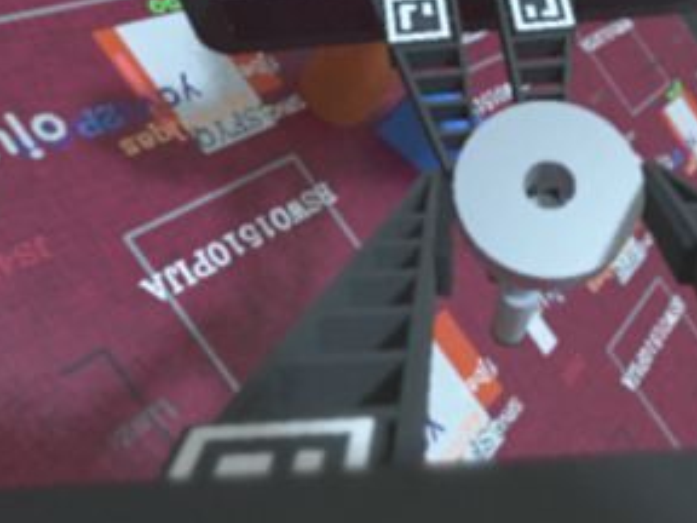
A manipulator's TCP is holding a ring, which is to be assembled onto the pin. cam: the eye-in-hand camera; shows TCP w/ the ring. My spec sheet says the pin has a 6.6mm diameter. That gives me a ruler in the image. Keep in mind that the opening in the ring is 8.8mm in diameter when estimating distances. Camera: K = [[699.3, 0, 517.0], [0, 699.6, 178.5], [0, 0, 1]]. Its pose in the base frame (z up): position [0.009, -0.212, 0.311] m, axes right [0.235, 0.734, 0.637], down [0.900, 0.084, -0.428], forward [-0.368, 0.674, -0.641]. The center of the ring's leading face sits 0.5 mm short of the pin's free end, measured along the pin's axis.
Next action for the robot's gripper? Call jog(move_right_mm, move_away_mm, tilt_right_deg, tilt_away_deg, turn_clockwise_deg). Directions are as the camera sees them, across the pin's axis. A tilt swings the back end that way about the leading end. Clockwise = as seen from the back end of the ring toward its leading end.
jog(0.3, -0.8, 0, 0, 0)
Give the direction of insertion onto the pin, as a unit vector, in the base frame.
[0.00, 0.60, -0.80]
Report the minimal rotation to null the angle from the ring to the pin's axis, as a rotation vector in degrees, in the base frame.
[0, 0, 0]
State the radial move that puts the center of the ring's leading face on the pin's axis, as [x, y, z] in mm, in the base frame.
[0.8, -0.1, -0.1]
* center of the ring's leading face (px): x=543, y=206
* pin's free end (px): x=543, y=211
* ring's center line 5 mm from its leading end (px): x=546, y=196
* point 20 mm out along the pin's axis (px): x=557, y=165
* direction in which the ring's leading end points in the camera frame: [-0.07, 0.39, 0.92]
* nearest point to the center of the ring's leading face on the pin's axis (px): x=543, y=210
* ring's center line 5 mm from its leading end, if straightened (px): x=546, y=196
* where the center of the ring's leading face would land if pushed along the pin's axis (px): x=543, y=207
